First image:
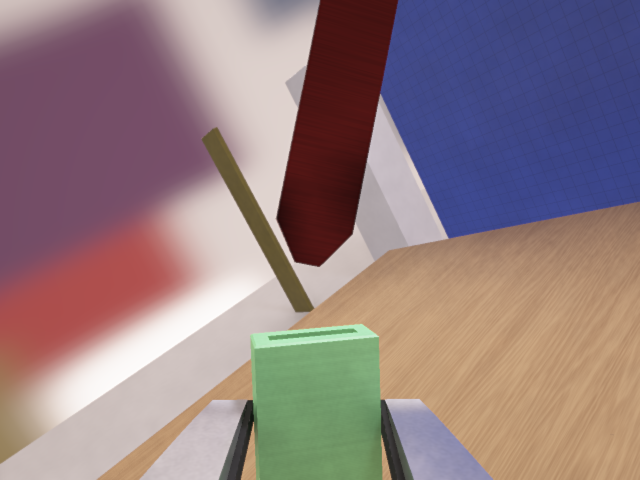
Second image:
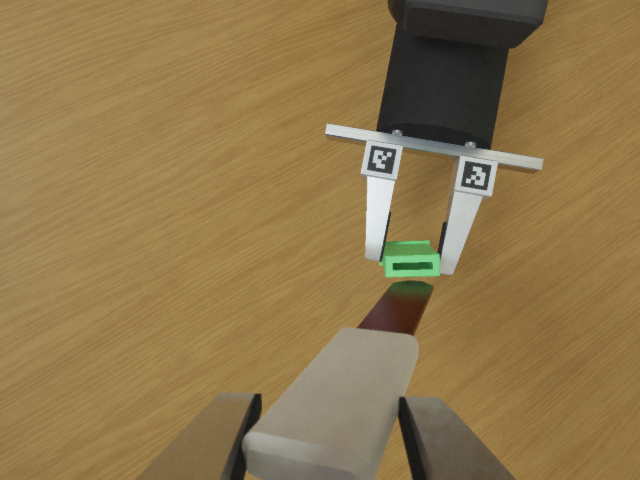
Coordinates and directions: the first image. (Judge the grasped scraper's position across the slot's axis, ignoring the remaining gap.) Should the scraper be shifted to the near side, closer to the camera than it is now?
Yes
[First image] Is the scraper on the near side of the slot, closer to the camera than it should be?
No
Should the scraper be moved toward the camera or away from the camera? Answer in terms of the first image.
toward the camera
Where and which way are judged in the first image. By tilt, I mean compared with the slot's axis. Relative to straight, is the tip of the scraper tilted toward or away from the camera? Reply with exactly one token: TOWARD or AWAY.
TOWARD
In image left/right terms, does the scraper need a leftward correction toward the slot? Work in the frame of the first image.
No
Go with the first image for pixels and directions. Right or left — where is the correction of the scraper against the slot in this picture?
Right
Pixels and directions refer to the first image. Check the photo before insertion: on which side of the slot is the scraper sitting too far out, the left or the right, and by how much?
The left, 0.8 mm
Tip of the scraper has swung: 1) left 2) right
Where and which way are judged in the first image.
1
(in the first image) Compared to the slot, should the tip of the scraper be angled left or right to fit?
Right.
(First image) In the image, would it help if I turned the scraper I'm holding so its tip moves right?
Yes
